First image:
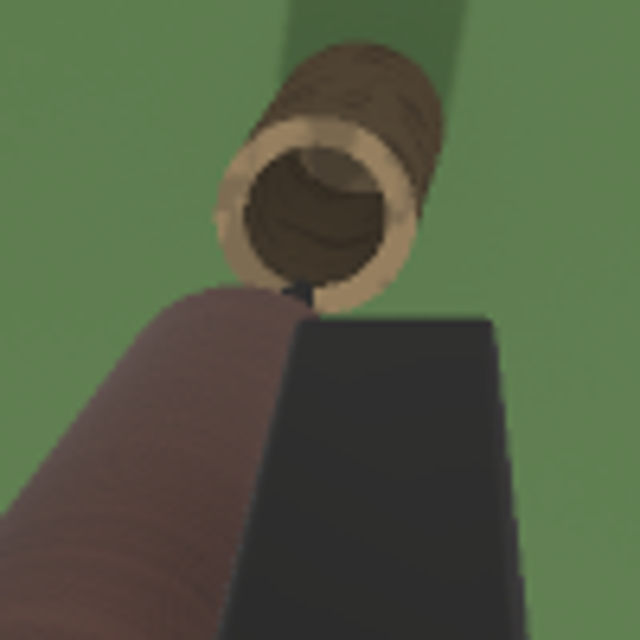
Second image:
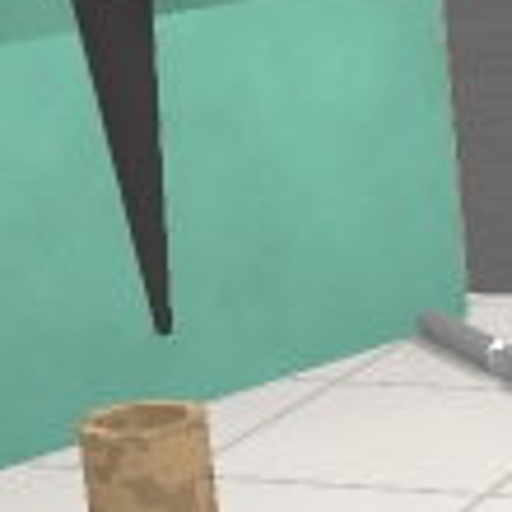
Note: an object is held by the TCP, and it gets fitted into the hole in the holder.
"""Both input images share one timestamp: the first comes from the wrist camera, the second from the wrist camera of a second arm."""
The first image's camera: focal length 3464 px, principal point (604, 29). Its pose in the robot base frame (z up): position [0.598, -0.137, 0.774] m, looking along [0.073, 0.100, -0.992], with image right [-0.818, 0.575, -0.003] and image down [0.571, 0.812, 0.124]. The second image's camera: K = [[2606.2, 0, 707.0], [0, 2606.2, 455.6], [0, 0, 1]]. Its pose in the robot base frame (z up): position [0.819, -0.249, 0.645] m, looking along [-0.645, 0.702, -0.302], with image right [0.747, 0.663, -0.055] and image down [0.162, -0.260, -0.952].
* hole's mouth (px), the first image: (315, 216)
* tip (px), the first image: (301, 291)
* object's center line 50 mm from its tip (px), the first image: (191, 499)
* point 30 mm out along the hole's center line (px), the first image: (262, 327)
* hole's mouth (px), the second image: (142, 417)
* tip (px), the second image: (164, 333)
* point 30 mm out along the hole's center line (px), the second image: (99, 81)
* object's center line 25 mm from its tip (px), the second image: (120, 51)
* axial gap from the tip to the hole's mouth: 7.4 mm
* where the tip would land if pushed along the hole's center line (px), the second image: (174, 414)
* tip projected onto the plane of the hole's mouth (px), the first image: (312, 265)

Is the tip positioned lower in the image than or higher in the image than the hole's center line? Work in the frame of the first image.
lower

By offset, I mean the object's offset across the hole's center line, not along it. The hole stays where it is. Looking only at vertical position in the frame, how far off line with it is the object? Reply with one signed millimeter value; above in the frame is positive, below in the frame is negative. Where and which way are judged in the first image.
-2.8 mm

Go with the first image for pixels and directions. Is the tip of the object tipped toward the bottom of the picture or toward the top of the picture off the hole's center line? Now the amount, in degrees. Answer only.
down, 2 degrees
